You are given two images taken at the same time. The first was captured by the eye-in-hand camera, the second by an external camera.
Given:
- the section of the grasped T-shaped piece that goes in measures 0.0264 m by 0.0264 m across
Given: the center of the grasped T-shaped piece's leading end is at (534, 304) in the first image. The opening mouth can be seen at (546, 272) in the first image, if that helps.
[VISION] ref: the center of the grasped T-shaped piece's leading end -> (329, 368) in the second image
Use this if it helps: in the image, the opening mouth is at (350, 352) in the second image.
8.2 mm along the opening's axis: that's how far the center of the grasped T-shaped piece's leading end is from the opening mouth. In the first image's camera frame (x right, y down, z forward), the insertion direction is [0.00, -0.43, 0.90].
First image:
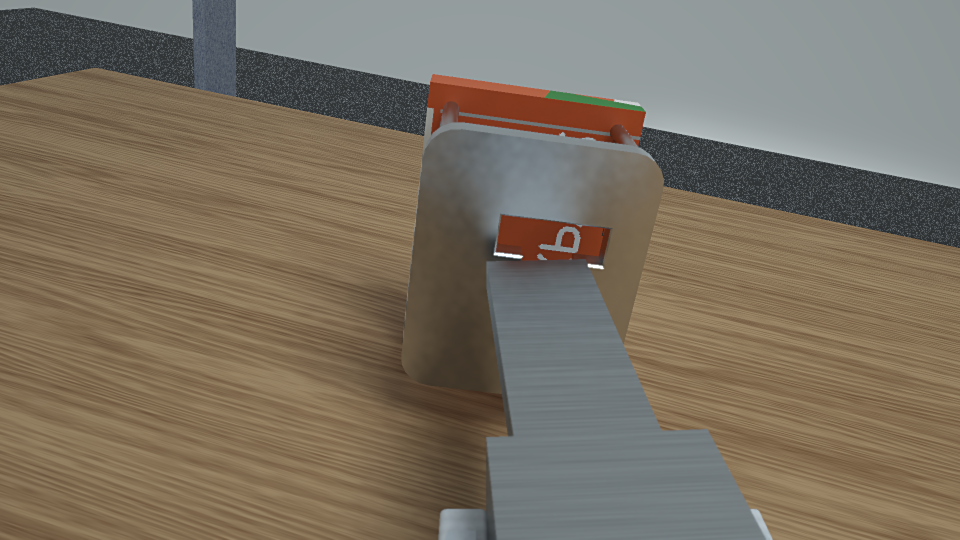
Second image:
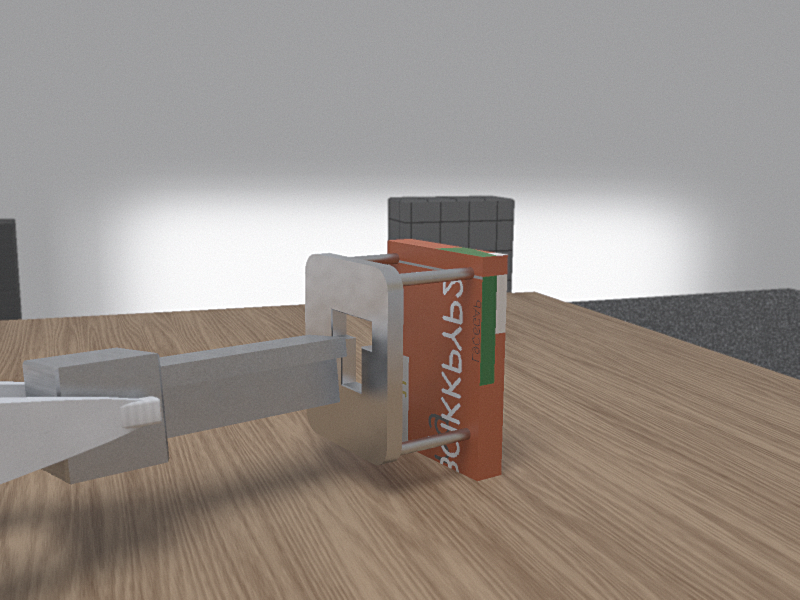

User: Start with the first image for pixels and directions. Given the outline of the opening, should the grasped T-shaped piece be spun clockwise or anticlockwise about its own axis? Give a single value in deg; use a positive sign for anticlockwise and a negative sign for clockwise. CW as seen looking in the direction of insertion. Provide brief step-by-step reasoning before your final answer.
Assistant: Across its leading end, its midline runs from (486, 305) to (582, 302)
Matched to the opening, that would run from (486, 299) to (581, 308)
So it's rolled about 8° anticlockwise
Answer: -8
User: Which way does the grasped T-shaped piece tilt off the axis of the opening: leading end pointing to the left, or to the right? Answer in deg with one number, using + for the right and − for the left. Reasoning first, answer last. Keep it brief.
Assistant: Leading end at (534, 304)
50 mm back along its center line: (563, 416)
If it were straight, that would be at (550, 414)
The difference has a component of 13.0 px to the right
At about 4.74 px/mm, that's 13.0 / 4.74 = 2.7 mm
Its back end leans asin(2.7 / 50) = 3° that way, so its leading end points to the left
Answer: -3
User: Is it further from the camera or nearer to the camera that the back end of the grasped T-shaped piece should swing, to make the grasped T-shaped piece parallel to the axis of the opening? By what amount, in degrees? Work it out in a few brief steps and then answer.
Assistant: If it were straight, the grasped T-shaped piece would be seen about 28° from end-on
It's seen about 29° from end-on
Its back end leans 29 - 28 = 1° further from the camera, so its leading end points nearer to the camera
Answer: nearer, 1 deg
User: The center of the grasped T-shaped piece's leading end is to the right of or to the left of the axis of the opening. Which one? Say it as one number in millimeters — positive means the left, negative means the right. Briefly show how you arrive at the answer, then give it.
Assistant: Leading end at (534, 304), opening at (546, 272)
Gap along the axis ≈ 8.2 mm
Pushed straight in, it lands at (532, 290)
Its miss has a component of 17.0 px to the left
Scale that way ≈ 3.56 px/mm
Offset = 17.0 / 3.56 = 4.8 mm
Answer: 4.8
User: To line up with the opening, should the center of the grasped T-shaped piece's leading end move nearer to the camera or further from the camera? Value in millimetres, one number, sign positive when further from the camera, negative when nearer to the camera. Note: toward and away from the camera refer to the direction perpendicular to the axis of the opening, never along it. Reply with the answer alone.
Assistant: -4.9
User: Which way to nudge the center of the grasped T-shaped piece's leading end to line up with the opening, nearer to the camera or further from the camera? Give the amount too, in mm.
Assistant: nearer, 4.9 mm
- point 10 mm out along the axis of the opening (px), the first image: (549, 288)
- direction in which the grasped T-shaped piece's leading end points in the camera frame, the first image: [-0.06, -0.43, 0.90]
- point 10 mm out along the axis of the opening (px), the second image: (329, 355)
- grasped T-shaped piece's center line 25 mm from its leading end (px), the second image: (275, 378)
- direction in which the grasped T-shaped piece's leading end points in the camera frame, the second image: [0.79, -0.11, 0.61]
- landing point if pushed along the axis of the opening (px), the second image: (347, 365)
